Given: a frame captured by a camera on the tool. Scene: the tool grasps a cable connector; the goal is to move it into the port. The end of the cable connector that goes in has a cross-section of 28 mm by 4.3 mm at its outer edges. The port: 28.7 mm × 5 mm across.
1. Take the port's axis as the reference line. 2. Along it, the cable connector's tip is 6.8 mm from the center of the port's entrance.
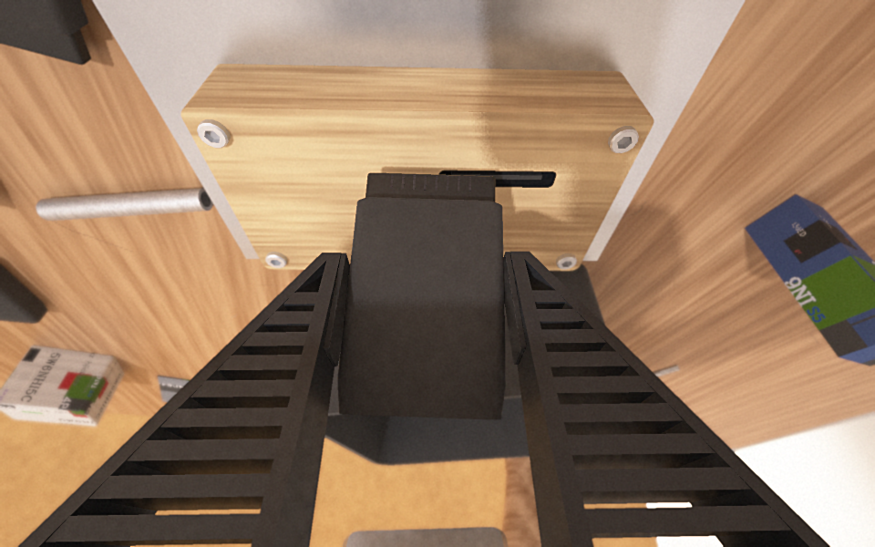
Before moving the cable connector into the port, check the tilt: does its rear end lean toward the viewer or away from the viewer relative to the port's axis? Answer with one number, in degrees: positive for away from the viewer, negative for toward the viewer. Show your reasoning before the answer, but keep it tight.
If it were straight, the cable connector would be seen about 38° from end-on
It's seen about 58° from end-on
Its rear end leans 58 - 38 = 20° away from the viewer, so its tip points toward the viewer
Final answer: 20
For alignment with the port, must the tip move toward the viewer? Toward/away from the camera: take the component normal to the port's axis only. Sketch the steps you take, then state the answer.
Tip at (431, 179), port at (497, 179)
Gap along the axis ≈ 6.8 mm
Pushed straight in, it lands at (431, 160)
Its miss has a component of 26.3 px toward the viewer
Scale that way ≈ 3.45 px/mm
Offset = 26.3 / 3.45 = 7.6 mm
Final answer: no
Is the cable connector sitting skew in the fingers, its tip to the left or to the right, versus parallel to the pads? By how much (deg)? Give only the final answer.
right, 3°
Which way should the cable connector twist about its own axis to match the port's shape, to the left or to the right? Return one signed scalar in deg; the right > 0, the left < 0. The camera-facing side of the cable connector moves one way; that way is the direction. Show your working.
Across its tip, its midline runs from (368, 177) to (494, 181)
Matched to the port, that would run from (368, 176) to (494, 181)
So it's rolled about 1° to the left
Final answer: 1
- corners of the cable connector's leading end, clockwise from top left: (366, 171), (495, 175), (493, 186), (370, 182)
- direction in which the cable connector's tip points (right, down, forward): [0.04, -0.95, 0.30]
